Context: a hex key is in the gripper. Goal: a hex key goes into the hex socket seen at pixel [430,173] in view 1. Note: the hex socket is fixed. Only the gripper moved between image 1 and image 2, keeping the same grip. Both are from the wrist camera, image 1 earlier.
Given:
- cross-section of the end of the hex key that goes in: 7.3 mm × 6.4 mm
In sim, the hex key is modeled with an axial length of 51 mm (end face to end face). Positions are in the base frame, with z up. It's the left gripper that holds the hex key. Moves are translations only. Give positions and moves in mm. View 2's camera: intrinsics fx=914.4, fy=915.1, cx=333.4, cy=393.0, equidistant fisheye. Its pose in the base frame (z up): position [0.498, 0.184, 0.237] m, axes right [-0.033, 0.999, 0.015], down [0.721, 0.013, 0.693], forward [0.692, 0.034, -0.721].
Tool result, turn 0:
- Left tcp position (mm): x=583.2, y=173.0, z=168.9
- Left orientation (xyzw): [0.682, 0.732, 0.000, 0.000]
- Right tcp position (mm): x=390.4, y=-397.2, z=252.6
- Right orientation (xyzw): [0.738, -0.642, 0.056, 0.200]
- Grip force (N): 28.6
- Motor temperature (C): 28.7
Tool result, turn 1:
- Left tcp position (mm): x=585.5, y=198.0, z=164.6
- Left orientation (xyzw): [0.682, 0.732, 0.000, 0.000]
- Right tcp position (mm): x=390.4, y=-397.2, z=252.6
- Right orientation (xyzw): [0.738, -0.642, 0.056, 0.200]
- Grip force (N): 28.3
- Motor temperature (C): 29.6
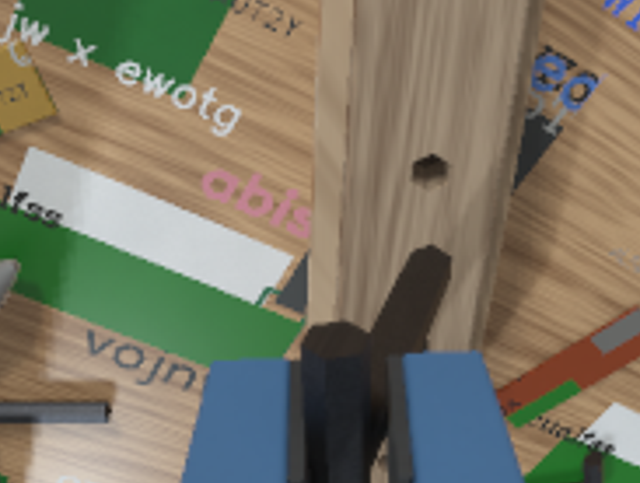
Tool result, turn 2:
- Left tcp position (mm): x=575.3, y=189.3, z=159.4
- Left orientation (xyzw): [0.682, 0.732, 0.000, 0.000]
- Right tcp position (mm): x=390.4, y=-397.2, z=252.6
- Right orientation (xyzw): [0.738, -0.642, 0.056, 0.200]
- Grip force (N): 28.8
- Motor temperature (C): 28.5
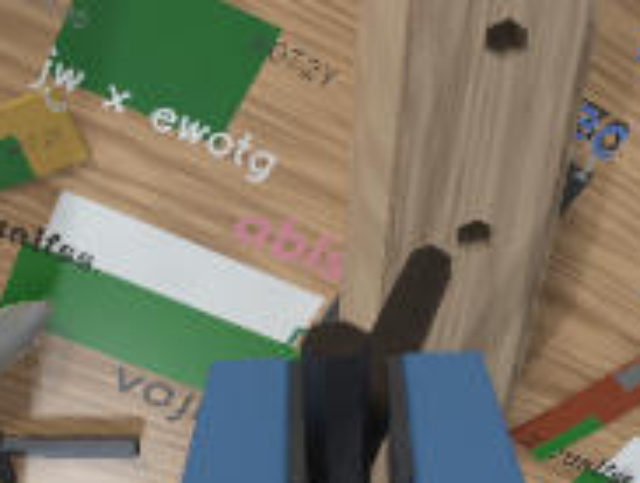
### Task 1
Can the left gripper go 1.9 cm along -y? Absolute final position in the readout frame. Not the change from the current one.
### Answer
x=575.3, y=170.3, z=159.4
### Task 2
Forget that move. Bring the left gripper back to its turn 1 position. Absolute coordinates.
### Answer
x=585.5, y=198.0, z=164.6
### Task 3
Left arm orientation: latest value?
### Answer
[0.682, 0.732, 0.000, 0.000]
